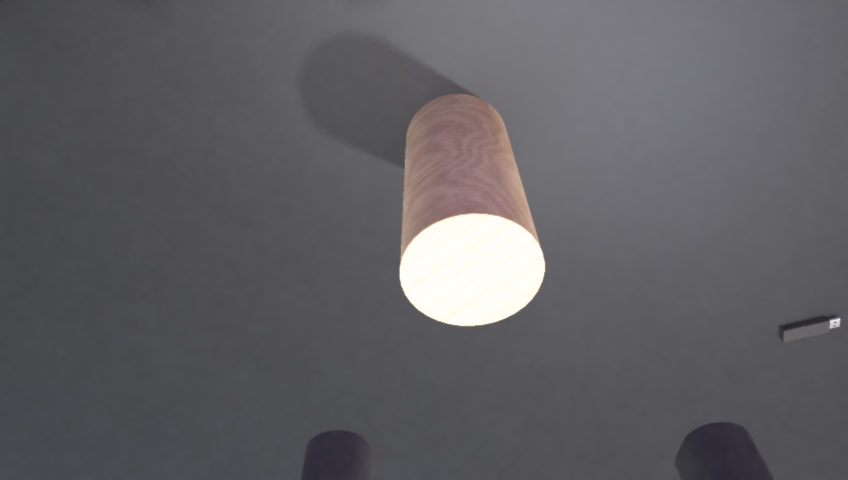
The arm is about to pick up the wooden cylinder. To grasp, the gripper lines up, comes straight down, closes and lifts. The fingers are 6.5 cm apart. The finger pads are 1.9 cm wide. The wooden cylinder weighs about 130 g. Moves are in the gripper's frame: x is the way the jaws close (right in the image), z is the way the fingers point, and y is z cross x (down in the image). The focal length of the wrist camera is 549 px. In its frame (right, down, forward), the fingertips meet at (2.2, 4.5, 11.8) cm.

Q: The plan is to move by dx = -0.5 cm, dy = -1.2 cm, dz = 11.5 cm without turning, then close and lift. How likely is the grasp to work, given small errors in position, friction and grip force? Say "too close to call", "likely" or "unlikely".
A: unlikely
